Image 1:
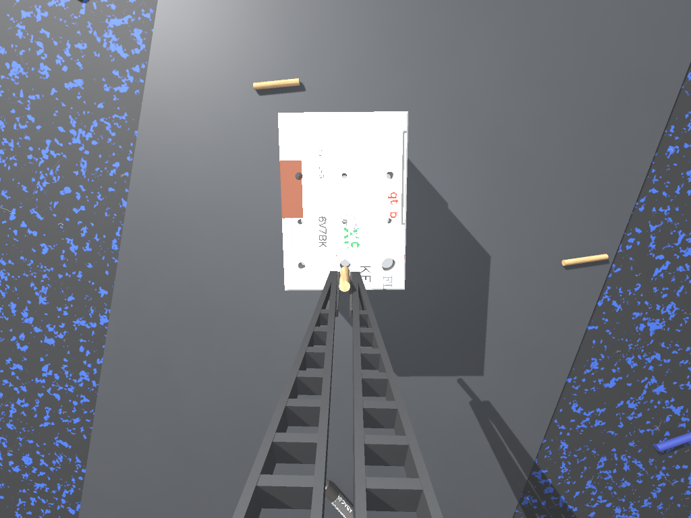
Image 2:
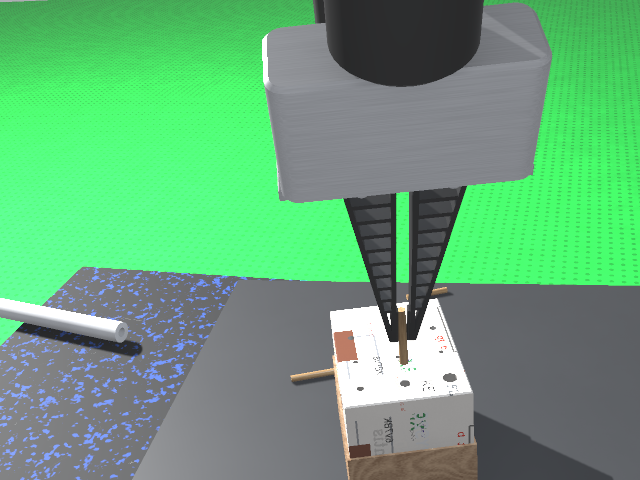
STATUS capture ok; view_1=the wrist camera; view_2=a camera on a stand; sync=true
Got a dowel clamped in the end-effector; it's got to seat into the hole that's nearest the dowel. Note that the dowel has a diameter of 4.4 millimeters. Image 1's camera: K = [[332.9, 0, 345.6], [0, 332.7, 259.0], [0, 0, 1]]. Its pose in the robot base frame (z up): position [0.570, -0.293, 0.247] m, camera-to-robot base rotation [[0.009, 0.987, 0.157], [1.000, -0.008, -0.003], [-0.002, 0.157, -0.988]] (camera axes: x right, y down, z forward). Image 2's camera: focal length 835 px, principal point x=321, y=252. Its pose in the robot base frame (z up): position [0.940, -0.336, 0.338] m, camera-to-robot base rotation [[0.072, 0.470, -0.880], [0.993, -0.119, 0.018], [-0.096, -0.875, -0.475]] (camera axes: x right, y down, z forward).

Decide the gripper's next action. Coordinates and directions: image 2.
It's lined up and straight, so guide it straight in.
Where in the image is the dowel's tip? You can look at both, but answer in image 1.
x=345, y=270
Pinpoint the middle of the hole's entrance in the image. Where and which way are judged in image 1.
x=345, y=265
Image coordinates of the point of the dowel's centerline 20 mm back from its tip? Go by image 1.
x=344, y=279
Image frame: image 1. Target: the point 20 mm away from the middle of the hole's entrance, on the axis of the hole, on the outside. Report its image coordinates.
x=345, y=272
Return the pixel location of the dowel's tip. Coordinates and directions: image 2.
x=404, y=362
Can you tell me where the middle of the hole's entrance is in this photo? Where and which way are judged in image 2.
x=405, y=383
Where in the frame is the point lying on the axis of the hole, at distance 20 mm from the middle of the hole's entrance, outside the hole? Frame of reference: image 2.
x=403, y=350
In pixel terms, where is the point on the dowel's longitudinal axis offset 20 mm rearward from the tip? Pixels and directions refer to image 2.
x=402, y=329
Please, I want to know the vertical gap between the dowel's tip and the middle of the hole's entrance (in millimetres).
13.2
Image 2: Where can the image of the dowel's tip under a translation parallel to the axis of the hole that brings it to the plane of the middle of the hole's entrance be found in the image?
x=405, y=383
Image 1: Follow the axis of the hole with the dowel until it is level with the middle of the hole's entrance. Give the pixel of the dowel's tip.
x=345, y=266
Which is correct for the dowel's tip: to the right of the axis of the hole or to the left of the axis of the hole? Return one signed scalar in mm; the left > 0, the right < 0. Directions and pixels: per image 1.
0.0
